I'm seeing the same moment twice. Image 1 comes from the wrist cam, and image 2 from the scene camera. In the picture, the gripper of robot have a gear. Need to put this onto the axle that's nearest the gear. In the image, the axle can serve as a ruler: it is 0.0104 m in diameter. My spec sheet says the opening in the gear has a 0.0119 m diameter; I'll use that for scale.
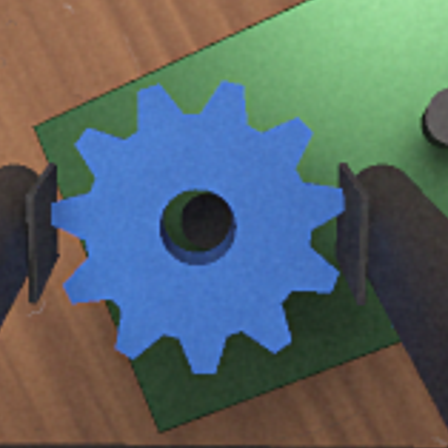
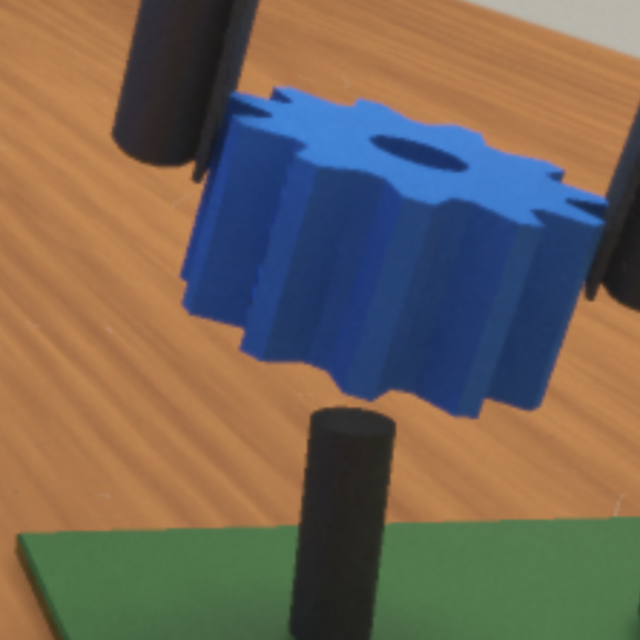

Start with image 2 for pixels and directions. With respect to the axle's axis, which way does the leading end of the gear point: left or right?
Left
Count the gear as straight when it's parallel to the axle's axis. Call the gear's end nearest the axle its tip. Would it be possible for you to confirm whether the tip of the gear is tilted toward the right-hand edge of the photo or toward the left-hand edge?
It is tilted toward the left-hand edge.
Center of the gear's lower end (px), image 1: (197, 219)
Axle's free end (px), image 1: (207, 220)
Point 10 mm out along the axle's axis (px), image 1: (198, 223)
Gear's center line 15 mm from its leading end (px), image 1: (197, 224)
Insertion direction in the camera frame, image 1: [0.22, -0.03, 0.98]
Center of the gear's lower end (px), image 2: (362, 334)
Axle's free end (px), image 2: (353, 420)
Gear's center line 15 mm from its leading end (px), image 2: (399, 216)
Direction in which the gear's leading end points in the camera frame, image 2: [-0.26, 0.89, 0.37]
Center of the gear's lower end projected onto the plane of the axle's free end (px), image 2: (353, 418)
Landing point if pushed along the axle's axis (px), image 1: (207, 216)
